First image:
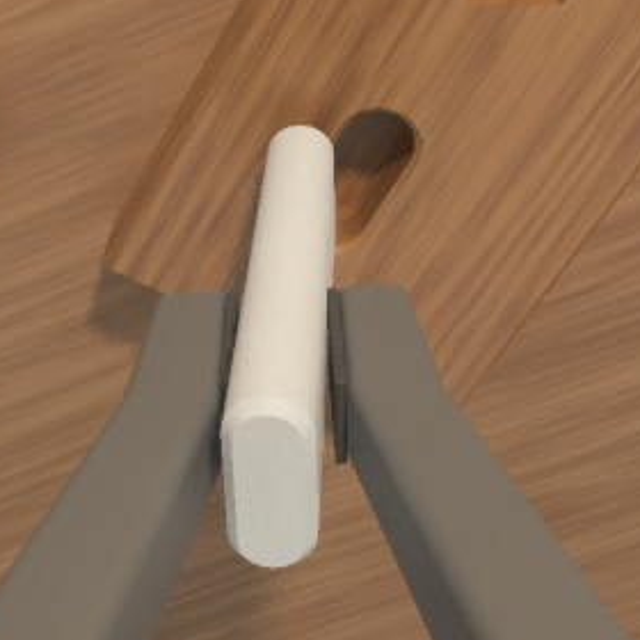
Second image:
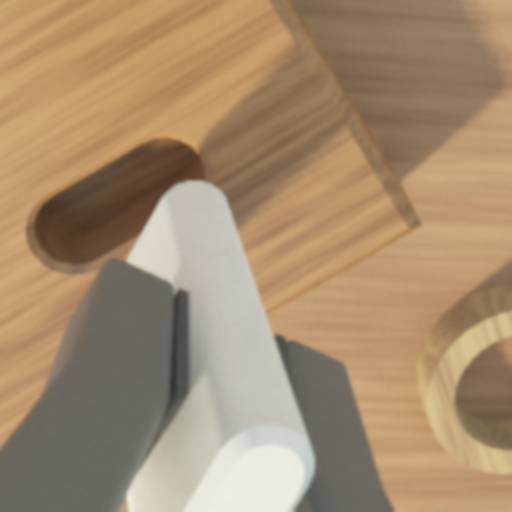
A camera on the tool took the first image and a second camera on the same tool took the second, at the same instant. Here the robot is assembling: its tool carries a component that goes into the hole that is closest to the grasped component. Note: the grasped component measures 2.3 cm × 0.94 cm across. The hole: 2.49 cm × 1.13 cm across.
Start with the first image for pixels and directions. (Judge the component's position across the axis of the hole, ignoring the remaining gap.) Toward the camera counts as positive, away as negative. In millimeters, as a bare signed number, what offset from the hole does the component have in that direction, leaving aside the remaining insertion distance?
1.5
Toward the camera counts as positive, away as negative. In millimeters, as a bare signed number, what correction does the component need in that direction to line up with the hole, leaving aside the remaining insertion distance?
-1.5
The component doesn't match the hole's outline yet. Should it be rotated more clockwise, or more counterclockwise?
It should be rotated more clockwise.
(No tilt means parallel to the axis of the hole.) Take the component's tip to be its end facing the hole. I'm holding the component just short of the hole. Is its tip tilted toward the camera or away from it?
Toward the camera.
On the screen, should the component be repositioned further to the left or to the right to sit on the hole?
It should be repositioned further to the right.
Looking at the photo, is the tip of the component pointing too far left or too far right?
It's pointing too far right.
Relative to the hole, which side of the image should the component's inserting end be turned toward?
Left
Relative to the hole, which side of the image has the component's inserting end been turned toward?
Right
